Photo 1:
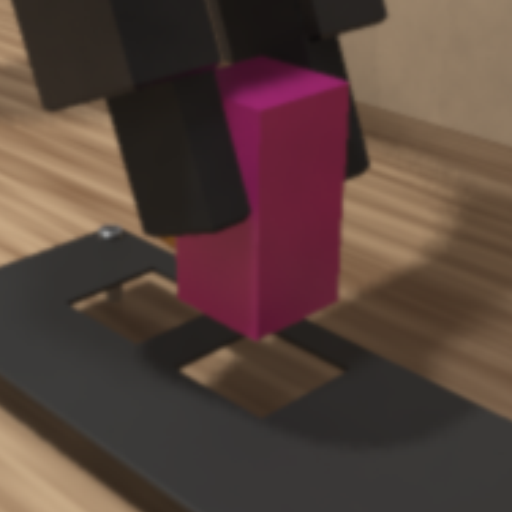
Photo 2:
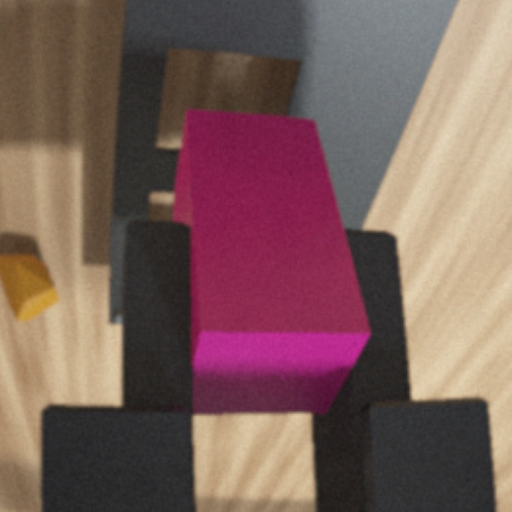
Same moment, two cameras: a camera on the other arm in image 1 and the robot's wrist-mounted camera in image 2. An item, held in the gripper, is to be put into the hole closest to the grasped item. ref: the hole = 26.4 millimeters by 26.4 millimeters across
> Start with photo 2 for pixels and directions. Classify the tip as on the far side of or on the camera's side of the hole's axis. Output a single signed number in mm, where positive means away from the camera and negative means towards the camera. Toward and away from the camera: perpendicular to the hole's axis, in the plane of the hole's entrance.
0.3
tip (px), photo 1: (257, 299)
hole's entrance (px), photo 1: (262, 367)
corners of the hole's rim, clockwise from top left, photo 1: (173, 366), (262, 323), (350, 368), (261, 418)
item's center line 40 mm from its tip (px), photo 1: (260, 112)
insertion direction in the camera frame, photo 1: [0.00, 0.90, 0.44]
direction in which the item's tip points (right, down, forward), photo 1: [-0.01, 0.90, 0.44]
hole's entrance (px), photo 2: (226, 107)
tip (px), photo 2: (240, 162)
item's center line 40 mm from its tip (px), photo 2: (265, 343)
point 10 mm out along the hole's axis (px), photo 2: (230, 138)
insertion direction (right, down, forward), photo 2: [-0.13, -0.76, 0.64]
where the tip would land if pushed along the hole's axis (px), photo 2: (233, 107)
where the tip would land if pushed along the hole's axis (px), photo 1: (257, 370)

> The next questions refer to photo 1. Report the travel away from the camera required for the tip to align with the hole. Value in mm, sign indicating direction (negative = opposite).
1.0

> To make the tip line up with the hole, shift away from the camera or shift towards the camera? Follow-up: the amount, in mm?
away, 1.0 mm

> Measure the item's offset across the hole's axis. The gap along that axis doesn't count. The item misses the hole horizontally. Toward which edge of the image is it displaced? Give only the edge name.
left

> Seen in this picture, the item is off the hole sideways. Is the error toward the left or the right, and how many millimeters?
Toward the left, 1.0 mm
